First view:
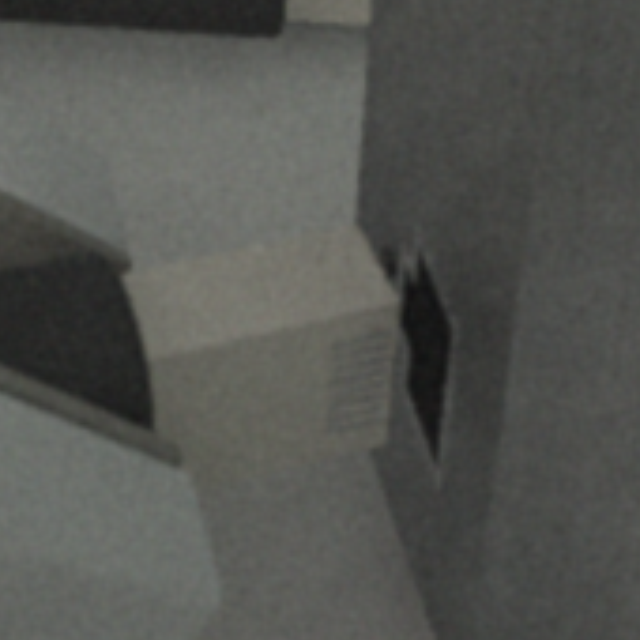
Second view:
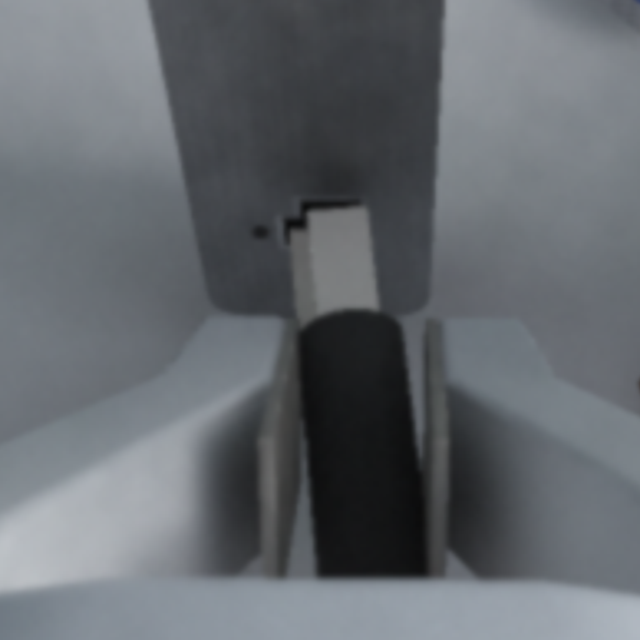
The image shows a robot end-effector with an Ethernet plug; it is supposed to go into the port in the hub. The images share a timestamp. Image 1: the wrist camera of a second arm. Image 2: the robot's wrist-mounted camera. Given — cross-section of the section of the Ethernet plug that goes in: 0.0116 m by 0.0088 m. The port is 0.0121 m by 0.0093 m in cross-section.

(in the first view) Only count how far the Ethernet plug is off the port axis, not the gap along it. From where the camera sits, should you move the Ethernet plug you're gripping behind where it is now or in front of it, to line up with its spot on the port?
Behind

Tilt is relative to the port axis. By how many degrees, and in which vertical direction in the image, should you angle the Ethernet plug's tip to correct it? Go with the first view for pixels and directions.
5° down

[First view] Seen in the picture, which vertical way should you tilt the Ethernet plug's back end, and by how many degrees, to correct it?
Up, 5°

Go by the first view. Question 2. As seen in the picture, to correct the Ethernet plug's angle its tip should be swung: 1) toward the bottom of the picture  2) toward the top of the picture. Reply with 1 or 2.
1

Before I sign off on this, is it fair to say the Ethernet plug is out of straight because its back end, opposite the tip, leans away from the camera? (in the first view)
No

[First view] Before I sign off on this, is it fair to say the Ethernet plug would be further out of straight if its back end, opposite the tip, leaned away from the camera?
No

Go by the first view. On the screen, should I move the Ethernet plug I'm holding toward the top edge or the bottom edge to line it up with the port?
bottom
